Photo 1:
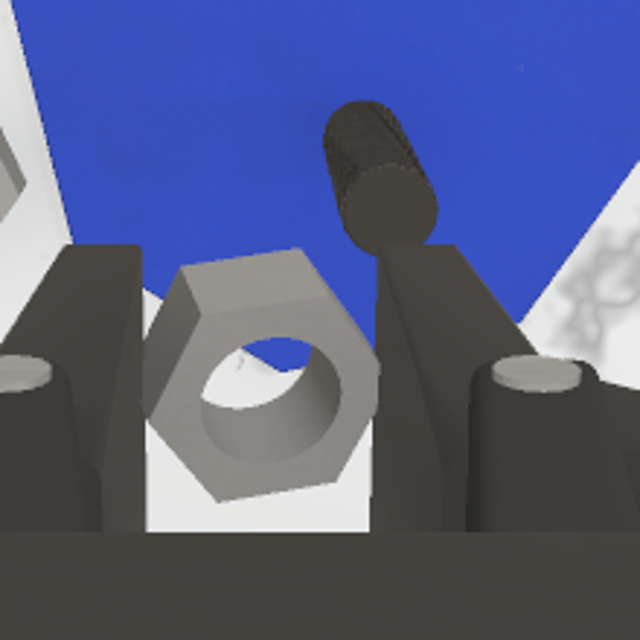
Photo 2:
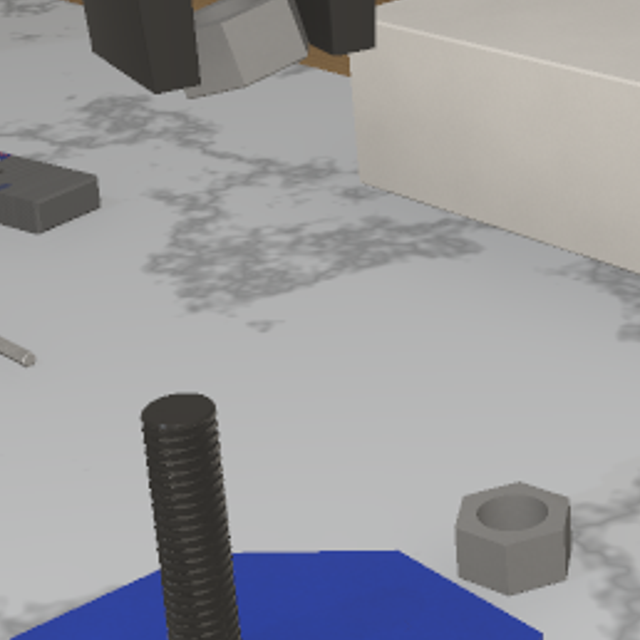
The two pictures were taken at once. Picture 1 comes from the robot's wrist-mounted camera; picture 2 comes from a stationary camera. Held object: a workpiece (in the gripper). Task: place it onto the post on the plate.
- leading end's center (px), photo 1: (246, 348)
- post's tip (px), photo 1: (389, 212)
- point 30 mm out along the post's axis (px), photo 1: (420, 294)
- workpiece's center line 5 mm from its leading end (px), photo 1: (260, 379)
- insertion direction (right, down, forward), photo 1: [0.00, -0.34, 0.94]
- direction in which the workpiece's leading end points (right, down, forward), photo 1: [-0.21, -0.49, 0.84]
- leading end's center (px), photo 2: (250, 70)
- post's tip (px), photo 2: (178, 408)
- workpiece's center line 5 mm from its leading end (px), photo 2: (236, 34)
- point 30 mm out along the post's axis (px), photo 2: (152, 191)
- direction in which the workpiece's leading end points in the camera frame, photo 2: [0.34, 0.92, 0.22]
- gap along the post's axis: 42.5 mm
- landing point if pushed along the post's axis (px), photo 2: (280, 376)
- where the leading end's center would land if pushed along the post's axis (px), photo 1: (242, 220)

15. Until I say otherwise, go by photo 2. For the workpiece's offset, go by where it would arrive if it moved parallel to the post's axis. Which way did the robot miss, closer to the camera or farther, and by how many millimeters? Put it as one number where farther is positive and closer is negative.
+5.7 mm

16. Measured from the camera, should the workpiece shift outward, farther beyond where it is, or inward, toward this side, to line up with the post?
Inward

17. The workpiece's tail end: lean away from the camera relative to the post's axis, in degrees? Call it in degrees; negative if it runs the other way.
6

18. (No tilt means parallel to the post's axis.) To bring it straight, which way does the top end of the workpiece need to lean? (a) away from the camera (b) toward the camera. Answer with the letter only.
b

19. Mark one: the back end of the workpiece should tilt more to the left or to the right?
right

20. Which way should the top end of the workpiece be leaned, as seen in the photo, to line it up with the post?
Right

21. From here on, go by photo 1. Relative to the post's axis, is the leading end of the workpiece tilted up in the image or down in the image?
up

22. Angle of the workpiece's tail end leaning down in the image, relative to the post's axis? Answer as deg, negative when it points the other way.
10

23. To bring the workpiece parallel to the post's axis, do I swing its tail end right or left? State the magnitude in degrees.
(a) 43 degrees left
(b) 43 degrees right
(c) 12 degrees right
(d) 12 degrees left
d
